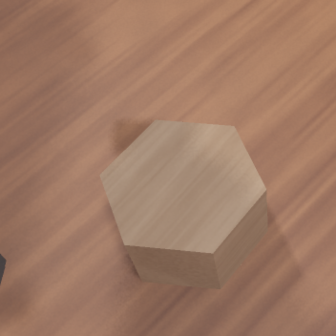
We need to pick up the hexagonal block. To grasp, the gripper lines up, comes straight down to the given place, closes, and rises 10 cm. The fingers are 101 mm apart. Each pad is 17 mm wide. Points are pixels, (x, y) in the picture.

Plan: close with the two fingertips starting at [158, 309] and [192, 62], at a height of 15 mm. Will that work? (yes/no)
yes
